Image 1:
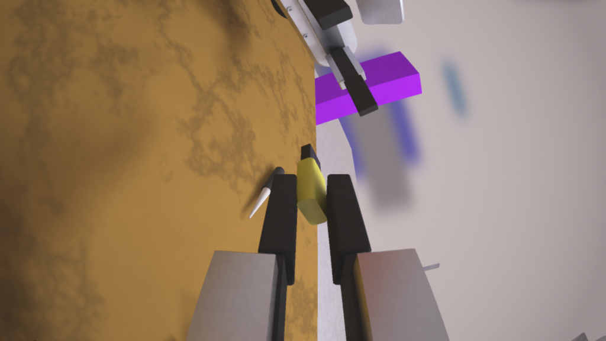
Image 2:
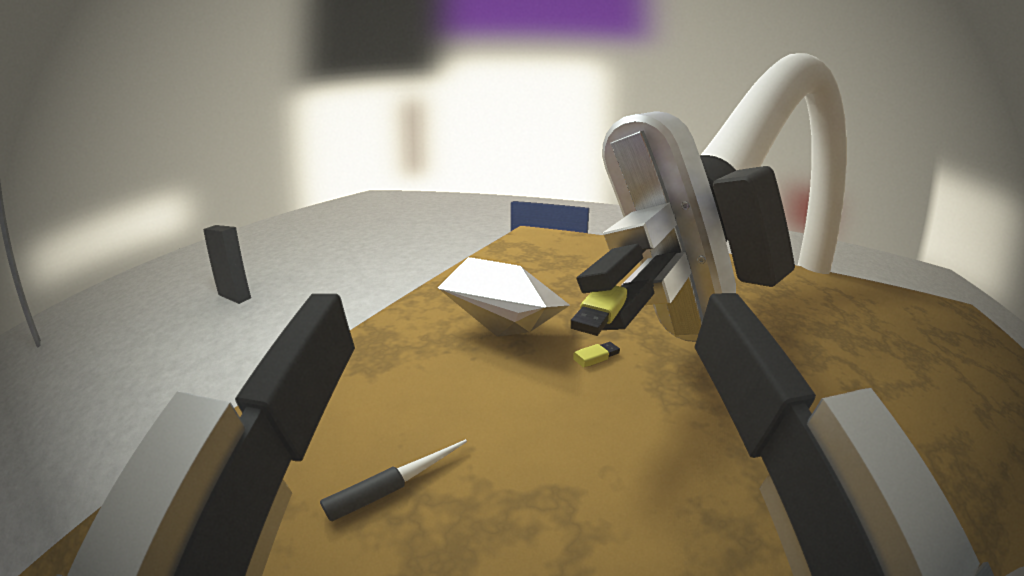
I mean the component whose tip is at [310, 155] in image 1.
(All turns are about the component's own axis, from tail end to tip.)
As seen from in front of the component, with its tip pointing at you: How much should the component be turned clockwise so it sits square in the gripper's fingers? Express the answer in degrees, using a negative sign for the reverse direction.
-24
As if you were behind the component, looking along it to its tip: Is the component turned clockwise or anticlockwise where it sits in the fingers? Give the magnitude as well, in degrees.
24° anticlockwise
